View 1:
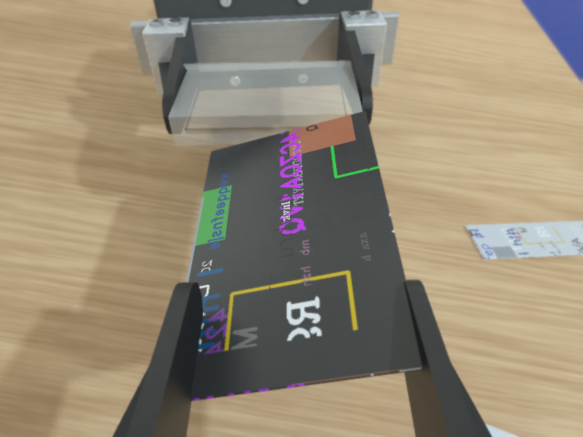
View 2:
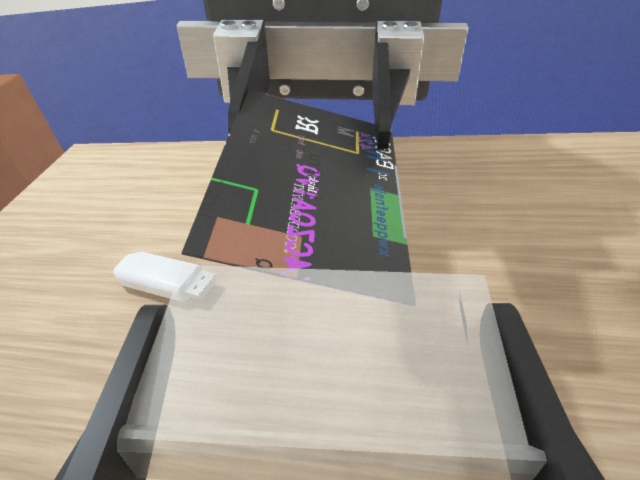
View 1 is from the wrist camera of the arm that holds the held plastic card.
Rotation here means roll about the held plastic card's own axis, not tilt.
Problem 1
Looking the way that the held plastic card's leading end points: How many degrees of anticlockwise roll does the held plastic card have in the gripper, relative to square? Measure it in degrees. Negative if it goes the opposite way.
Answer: 16
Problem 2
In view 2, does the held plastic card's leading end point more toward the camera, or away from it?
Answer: toward
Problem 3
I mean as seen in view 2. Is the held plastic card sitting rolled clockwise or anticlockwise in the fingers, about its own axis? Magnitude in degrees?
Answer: clockwise, 16°
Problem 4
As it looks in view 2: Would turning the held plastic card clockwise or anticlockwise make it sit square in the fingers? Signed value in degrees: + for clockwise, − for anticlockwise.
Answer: -16
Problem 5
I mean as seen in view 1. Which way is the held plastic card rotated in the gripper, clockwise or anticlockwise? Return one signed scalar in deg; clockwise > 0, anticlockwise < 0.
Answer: -16
